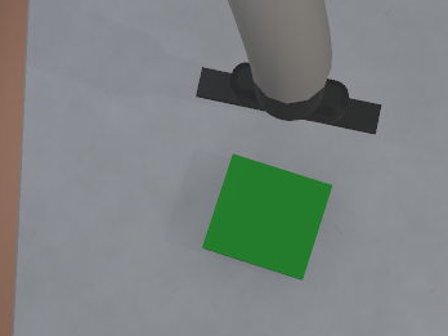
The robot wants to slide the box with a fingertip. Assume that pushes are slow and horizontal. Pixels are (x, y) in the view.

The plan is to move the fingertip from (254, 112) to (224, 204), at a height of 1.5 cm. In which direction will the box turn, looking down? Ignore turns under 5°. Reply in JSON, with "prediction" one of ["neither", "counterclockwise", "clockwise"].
{"prediction": "counterclockwise"}
